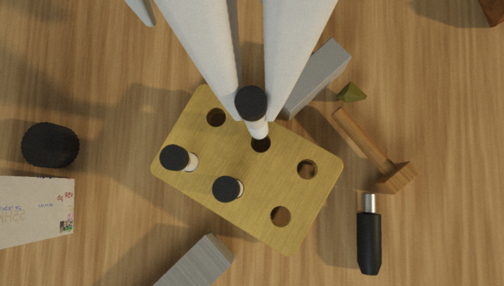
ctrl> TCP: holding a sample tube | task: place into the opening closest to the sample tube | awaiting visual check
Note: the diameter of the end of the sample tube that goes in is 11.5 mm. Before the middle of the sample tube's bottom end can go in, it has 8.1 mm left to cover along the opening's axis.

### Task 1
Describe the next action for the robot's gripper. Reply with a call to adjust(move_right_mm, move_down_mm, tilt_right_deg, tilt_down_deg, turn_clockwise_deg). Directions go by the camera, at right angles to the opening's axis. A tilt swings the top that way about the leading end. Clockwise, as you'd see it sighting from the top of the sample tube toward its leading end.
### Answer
adjust(0.6, 6.4, 0, 2, 0)

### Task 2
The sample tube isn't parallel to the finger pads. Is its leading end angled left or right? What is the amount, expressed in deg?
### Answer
0 degrees
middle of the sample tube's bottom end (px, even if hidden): [258, 130]
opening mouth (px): [260, 142]
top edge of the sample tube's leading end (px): [258, 121]
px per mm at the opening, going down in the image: 1.6
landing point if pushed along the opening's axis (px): [259, 132]
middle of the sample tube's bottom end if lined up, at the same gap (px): [260, 140]
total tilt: 2 degrees
